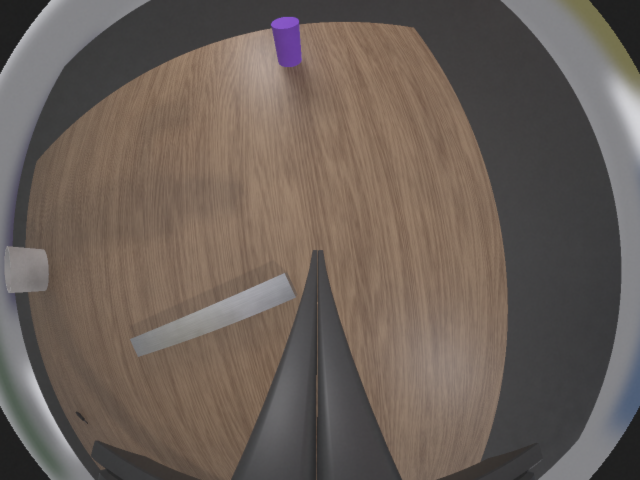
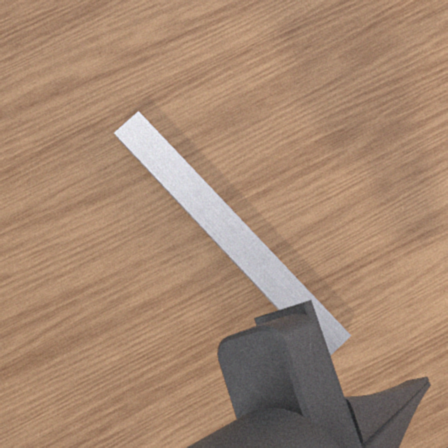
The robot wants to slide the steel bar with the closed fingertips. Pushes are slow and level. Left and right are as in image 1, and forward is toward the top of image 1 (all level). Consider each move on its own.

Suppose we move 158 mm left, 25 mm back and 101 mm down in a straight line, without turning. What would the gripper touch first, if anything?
The table

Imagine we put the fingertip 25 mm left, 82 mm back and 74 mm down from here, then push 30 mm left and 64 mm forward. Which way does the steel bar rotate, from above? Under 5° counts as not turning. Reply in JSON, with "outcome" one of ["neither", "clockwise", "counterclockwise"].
{"outcome": "counterclockwise"}

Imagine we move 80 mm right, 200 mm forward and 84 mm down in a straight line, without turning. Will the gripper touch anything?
Yes

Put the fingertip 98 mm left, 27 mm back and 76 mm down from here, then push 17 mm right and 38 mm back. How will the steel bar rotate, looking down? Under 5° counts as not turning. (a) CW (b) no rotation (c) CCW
a

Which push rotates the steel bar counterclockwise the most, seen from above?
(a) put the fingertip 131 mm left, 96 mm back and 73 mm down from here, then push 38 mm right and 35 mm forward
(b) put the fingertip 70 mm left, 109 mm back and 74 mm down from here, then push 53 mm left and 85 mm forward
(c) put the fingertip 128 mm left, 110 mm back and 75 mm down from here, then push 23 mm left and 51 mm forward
(b)

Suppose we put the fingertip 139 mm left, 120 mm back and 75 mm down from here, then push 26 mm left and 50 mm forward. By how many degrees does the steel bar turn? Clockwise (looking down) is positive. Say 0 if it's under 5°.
15

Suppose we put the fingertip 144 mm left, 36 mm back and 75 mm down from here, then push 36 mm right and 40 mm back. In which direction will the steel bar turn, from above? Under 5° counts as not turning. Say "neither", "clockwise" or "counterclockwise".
counterclockwise
